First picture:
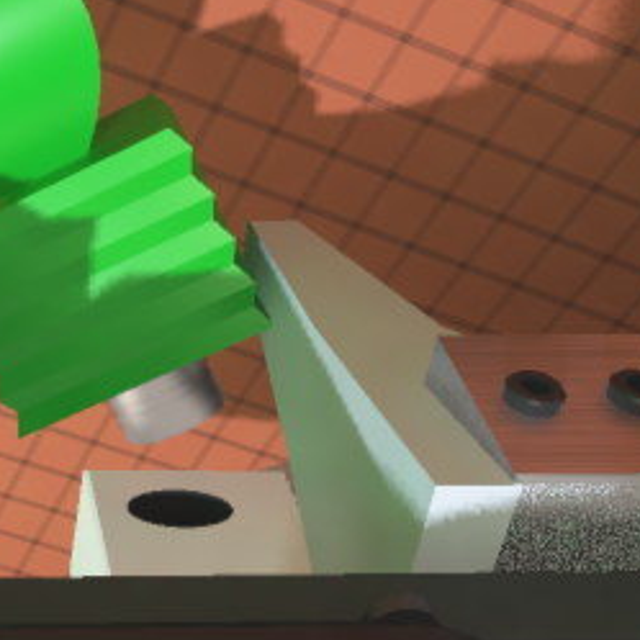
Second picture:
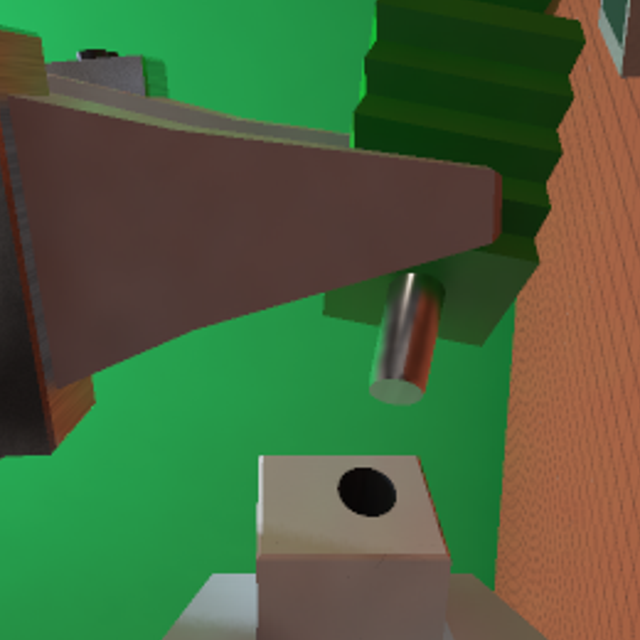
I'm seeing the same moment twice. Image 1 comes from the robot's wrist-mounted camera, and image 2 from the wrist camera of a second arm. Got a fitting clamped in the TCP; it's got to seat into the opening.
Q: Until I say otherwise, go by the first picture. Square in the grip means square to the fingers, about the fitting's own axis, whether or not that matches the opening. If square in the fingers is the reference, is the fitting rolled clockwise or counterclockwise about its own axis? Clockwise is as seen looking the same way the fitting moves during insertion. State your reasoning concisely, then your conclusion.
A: Across its leading end, its midline runs from [131, 441] to [223, 401]
Square in the fingers, that would run from [131, 442] to [223, 400]
So it's rolled about 2° clockwise
Answer: clockwise
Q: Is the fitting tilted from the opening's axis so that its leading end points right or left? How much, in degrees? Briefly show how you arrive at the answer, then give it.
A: Leading end at [177, 421]
30 mm back along its center line: [75, 227]
If it were straight, that would be at [216, 217]
The difference has a component of 137.9 px left
At about 8.36 px/mm, that's 137.9 / 8.36 = 16.5 mm
Its tail end leans asin(16.5 / 30) = 33° that way, so its leading end points right
Answer: 33° right
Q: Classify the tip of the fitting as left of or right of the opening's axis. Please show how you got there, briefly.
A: Leading end at [177, 421], opening at [180, 508]
Gap along the axis ≈ 12.3 mm
Pushed straight in, it lands at [163, 493]
Its miss has a component of 19.2 px left
Scale that way ≈ 7.5 px/mm
Offset = 19.2 / 7.5 = 2.6 mm
Answer: left
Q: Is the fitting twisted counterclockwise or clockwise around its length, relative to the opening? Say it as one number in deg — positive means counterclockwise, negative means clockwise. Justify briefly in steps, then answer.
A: Across its leading end, its midline runs from [131, 441] to [223, 401]
Matched to the opening, that would run from [132, 443] to [222, 399]
So it's rolled about 5° clockwise
Answer: -5
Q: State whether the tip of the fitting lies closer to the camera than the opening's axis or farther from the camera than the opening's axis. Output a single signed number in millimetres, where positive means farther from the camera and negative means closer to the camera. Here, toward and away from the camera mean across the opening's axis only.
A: +2.3
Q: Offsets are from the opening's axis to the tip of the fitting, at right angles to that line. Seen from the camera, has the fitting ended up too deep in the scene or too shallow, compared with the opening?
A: Too deep
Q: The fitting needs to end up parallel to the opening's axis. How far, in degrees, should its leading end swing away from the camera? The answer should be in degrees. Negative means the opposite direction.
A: +1
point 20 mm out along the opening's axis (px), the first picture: [204, 387]
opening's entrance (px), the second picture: [366, 490]
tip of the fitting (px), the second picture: [395, 392]
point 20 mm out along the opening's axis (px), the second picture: [375, 333]
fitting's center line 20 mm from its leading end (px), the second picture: [429, 230]
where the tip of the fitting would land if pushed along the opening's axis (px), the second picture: [389, 485]
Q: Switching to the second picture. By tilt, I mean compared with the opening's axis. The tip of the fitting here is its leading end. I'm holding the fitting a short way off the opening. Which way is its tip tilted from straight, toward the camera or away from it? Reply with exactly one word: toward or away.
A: toward
